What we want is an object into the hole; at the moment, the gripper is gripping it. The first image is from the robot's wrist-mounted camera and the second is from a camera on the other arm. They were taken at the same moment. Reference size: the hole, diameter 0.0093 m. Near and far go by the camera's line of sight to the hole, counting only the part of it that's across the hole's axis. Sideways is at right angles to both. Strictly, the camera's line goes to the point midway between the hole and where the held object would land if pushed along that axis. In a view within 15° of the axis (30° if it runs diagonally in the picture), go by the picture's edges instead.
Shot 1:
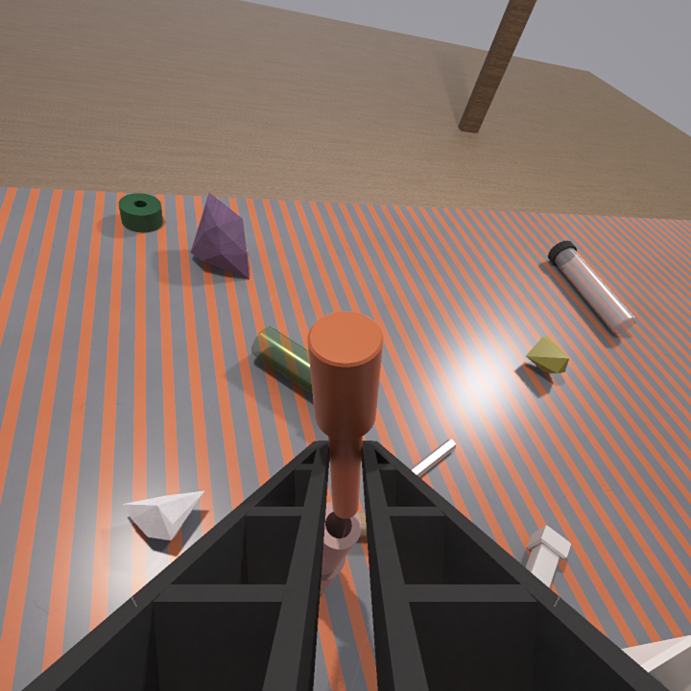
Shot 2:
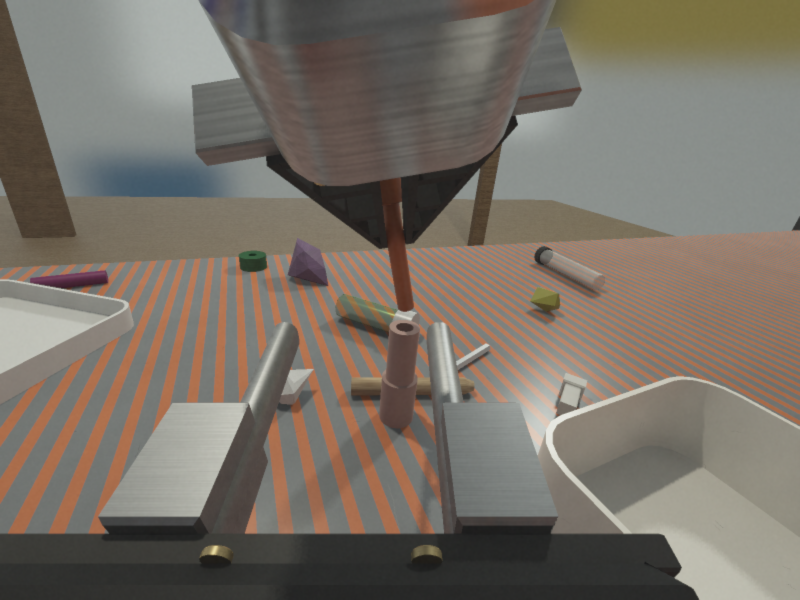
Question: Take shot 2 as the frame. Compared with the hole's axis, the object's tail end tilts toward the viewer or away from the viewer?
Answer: Toward
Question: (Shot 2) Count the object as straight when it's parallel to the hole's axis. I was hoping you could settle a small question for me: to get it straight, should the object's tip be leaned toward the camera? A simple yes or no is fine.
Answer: Yes
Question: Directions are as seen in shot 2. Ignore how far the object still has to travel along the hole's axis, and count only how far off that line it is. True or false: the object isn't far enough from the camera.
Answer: False
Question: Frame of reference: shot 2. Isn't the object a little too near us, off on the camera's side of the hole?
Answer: No
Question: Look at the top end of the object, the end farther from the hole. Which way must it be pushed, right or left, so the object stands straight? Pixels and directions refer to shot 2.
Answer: Right
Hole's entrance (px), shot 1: (338, 524)
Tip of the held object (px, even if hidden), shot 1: (345, 506)
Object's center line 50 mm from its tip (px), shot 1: (345, 425)
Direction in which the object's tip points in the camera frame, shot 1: [0.00, 0.67, 0.75]
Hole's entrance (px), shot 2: (404, 327)
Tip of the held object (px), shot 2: (406, 308)
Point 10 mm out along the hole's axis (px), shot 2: (406, 310)
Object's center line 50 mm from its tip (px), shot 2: (391, 212)
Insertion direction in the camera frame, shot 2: [-0.08, 0.90, 0.43]
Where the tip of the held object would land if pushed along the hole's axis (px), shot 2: (404, 324)
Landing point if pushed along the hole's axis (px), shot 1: (339, 517)
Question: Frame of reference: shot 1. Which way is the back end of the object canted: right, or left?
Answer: It's canted left.
